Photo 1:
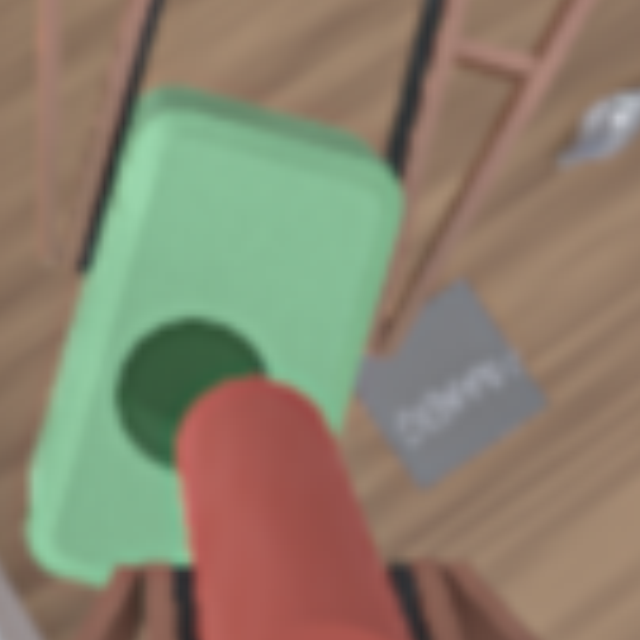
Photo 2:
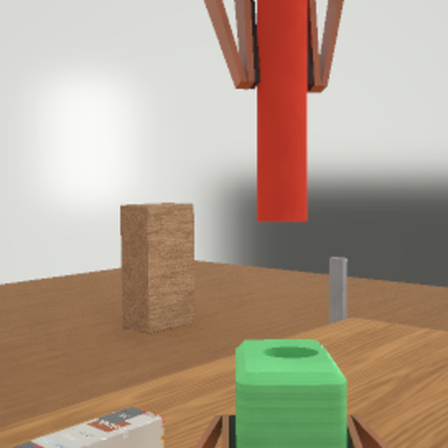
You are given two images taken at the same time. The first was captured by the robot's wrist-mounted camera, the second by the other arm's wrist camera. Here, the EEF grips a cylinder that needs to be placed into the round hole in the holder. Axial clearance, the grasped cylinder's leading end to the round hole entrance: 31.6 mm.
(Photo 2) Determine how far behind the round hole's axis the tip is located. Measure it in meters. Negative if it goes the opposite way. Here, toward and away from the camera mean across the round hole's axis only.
-0.0041
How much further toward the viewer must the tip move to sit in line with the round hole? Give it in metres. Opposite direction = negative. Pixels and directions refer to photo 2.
-0.0041
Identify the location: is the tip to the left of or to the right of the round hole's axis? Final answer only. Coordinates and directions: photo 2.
left
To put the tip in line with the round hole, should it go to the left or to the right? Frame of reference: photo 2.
right
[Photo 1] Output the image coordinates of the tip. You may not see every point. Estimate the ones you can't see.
[256, 456]
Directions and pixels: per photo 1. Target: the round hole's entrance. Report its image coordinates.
[193, 395]
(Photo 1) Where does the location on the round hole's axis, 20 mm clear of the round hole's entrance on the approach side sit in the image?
[204, 457]
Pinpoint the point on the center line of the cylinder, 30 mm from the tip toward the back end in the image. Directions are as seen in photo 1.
[288, 583]
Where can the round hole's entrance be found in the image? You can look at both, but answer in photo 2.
[290, 352]
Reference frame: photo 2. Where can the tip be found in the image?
[281, 221]
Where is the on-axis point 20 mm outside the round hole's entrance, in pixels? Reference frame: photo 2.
[290, 269]
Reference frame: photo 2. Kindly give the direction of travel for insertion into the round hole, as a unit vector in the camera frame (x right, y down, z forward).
[0.00, 1.00, 0.02]
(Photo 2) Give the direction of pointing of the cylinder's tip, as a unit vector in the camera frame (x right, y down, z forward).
[0.00, 1.00, 0.02]
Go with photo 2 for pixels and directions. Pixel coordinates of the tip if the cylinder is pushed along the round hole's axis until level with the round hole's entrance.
[281, 355]
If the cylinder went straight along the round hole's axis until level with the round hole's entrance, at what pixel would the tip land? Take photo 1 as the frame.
[232, 359]
